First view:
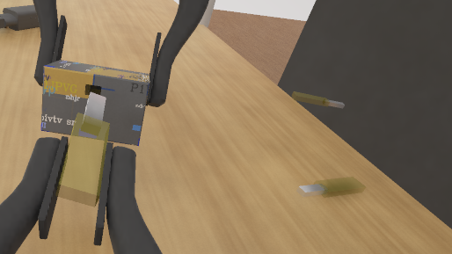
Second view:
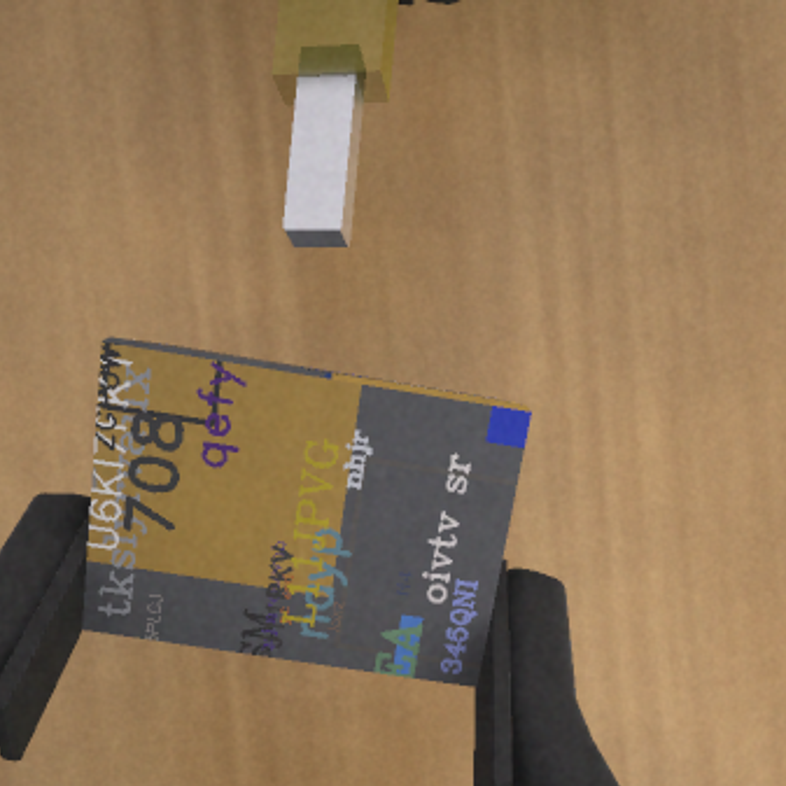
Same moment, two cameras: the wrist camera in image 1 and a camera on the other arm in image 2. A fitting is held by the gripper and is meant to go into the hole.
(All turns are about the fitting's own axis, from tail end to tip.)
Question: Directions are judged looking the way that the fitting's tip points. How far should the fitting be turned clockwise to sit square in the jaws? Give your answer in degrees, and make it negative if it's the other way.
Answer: -14
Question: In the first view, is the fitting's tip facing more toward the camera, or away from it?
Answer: away
